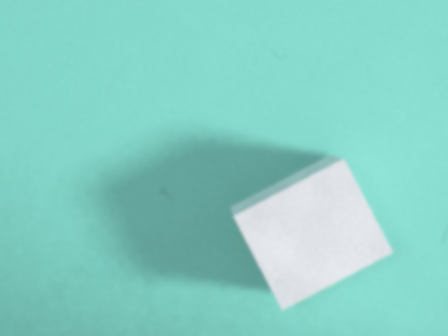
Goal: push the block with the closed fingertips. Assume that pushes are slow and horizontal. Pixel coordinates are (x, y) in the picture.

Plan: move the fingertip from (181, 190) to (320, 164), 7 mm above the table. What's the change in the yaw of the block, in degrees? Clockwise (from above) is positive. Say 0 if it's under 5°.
10
